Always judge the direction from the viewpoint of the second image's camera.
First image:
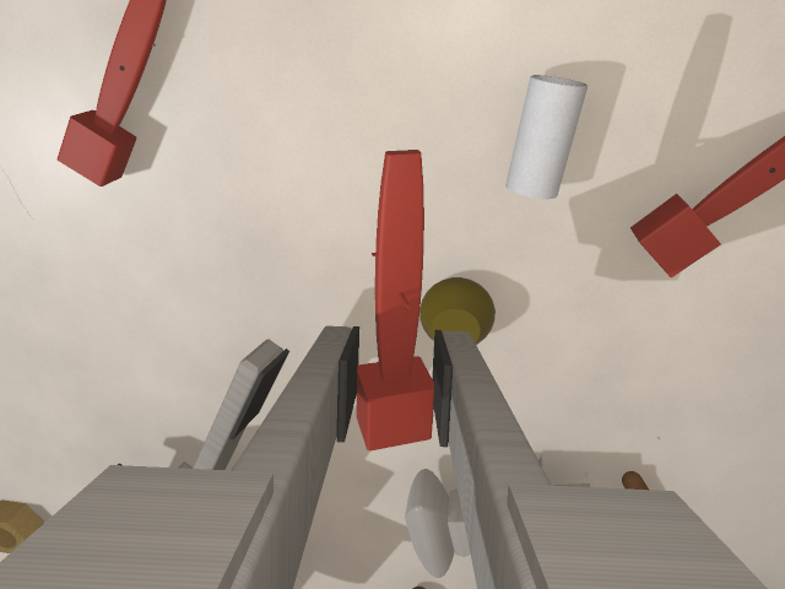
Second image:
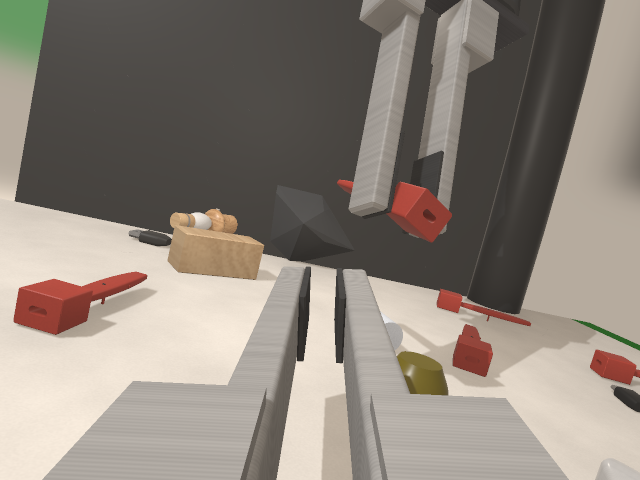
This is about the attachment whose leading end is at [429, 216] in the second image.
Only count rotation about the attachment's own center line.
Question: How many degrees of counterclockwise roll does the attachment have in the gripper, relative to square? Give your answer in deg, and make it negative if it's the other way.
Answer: -17.6
